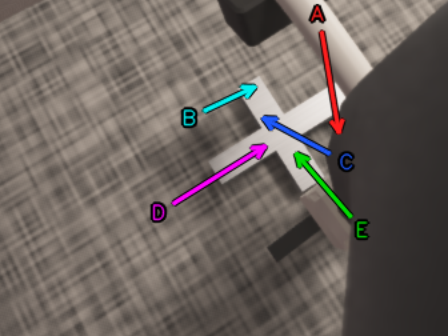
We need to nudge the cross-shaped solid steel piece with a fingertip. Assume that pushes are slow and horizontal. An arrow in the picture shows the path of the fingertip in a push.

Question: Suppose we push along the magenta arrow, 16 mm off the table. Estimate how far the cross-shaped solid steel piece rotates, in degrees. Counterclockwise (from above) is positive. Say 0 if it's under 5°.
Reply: 0
